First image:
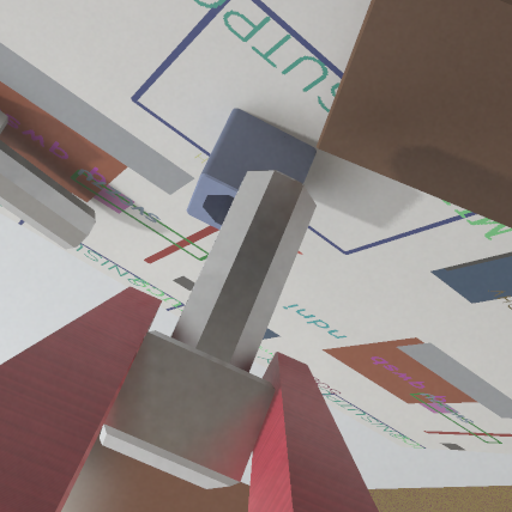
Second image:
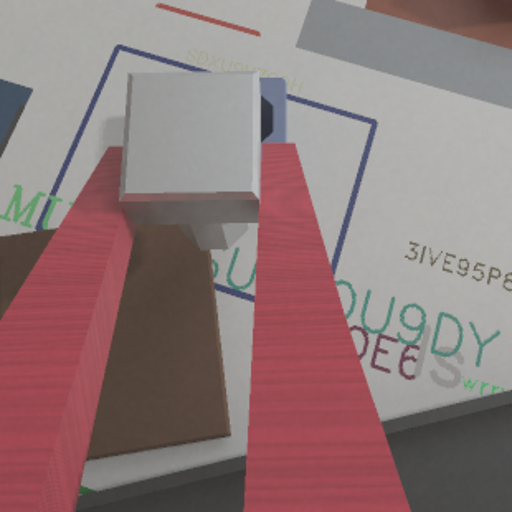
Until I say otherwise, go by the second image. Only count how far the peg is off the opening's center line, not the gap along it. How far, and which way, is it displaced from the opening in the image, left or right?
9.8 mm left

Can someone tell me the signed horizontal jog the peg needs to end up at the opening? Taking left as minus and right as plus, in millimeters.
+9.8 mm

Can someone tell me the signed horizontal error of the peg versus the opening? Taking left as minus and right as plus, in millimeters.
-9.8 mm

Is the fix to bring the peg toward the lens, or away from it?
Away from the lens, 21.9 mm.

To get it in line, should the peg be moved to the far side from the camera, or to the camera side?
To the far side from the camera, 21.9 mm.
